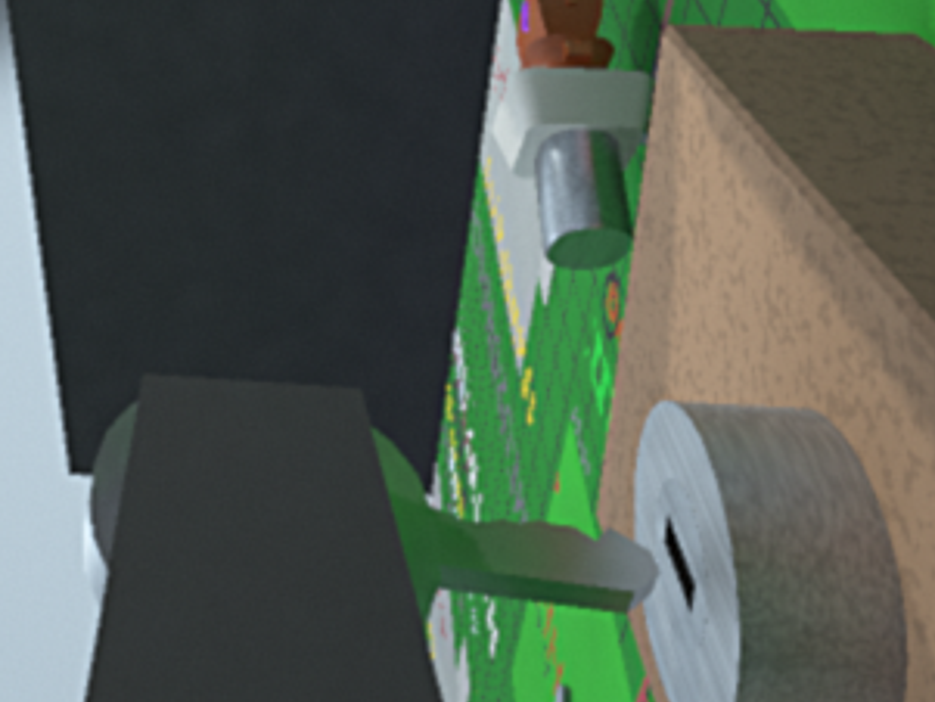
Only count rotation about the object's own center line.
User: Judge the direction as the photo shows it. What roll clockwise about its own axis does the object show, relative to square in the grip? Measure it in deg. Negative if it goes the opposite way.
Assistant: 0
